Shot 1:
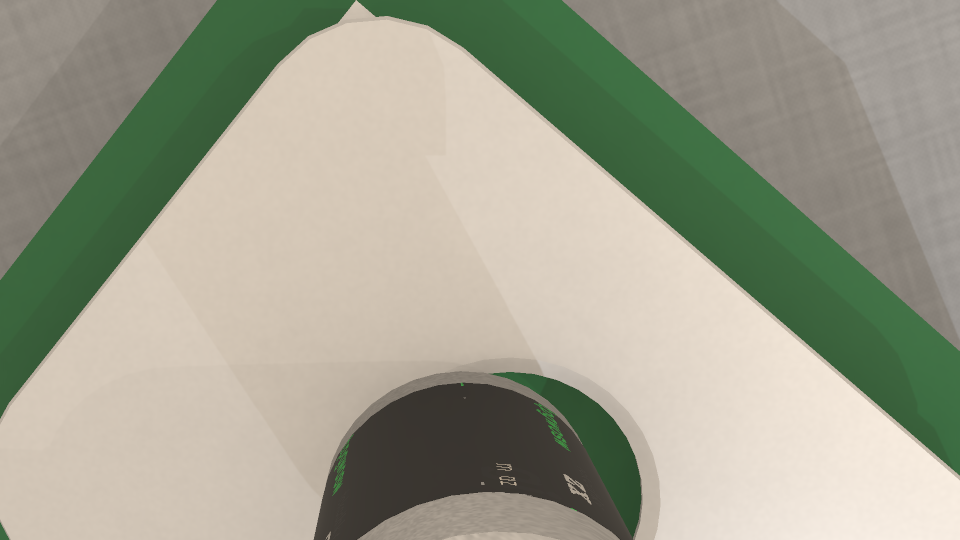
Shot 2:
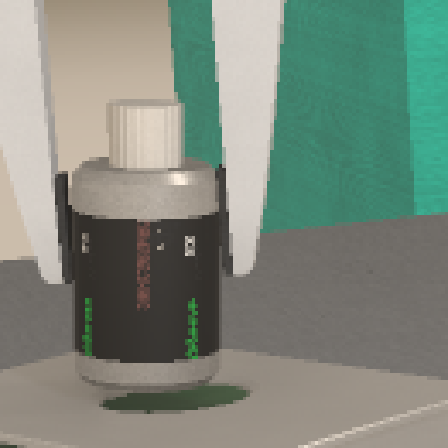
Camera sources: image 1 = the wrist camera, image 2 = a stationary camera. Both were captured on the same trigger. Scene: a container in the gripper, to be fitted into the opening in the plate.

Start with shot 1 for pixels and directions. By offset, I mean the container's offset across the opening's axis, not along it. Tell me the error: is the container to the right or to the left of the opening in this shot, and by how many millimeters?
To the left, 6 millimeters
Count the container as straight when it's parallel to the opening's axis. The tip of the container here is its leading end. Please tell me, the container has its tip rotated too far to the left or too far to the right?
Too far to the left.
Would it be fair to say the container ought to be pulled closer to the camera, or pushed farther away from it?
pushed
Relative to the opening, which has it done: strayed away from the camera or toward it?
toward
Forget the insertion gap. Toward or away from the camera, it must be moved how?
Away from the camera
